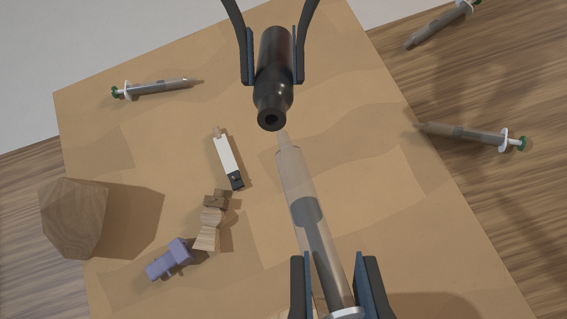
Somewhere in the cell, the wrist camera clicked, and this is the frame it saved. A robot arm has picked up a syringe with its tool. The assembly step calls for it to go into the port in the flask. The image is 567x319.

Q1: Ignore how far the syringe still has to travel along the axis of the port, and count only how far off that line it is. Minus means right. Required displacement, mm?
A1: 5 mm

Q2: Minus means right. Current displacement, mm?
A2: -5 mm

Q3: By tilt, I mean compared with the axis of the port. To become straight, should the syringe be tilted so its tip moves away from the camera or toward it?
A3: It should be tilted so its tip moves away from the camera.

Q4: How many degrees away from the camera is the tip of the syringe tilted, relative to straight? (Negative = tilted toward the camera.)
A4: -6°

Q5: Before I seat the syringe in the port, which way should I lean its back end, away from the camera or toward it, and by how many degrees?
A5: Toward the camera, by 6 degrees.

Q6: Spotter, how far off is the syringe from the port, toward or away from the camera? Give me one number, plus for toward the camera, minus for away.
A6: +2 mm

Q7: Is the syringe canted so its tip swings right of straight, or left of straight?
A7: Left

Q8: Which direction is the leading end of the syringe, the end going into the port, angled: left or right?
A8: left
